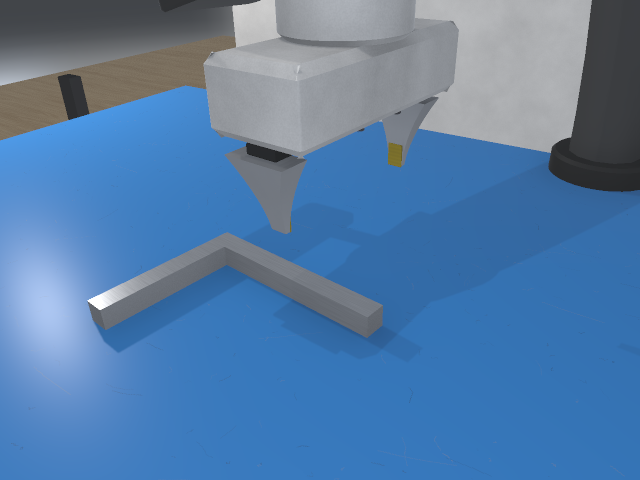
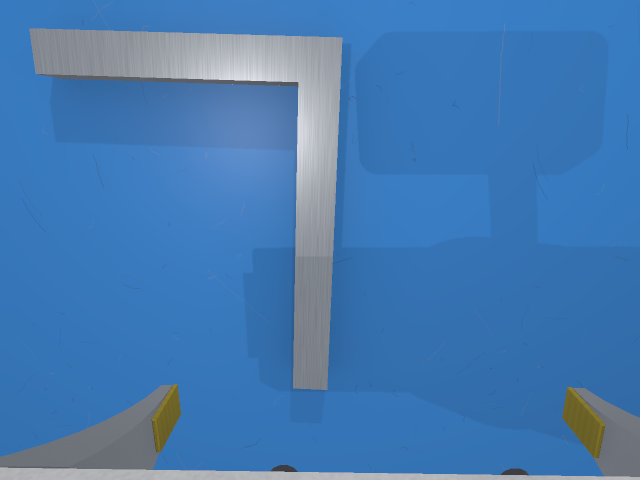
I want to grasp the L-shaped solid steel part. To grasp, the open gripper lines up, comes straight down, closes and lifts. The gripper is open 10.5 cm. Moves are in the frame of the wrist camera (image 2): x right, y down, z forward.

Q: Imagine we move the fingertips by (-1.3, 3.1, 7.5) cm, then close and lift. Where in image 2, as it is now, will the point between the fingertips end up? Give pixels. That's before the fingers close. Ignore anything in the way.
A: (320, 403)

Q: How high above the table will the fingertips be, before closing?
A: 0.7 cm

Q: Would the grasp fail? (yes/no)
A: yes
